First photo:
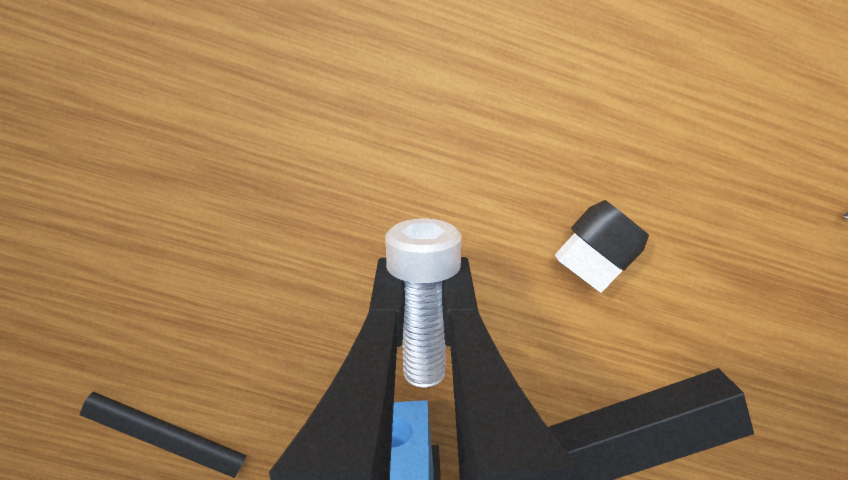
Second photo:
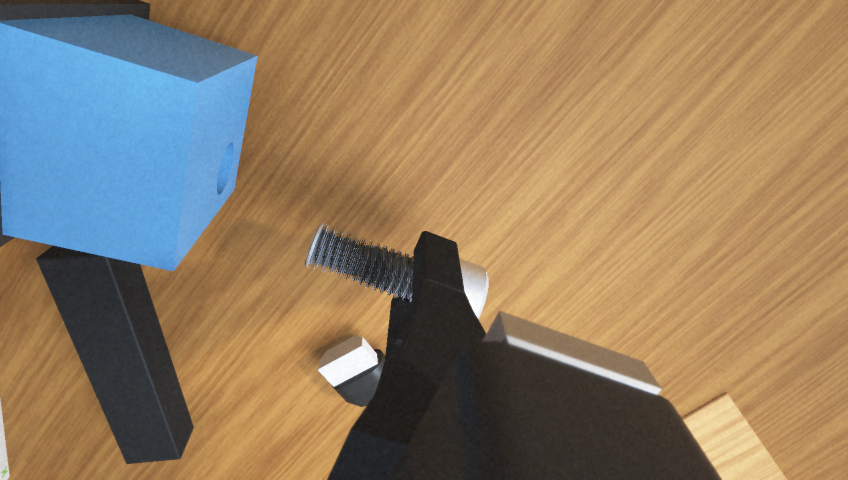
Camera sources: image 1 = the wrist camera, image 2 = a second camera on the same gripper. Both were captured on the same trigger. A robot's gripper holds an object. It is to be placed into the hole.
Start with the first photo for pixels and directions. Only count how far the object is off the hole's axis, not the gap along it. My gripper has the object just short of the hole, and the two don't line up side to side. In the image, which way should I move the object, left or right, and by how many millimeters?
Left, 14.8 mm

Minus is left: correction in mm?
-14.8 mm

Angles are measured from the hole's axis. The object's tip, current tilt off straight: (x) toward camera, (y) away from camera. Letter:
y

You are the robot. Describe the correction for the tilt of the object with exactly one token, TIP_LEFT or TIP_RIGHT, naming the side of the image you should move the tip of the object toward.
TIP_RIGHT

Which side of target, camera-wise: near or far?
Near.
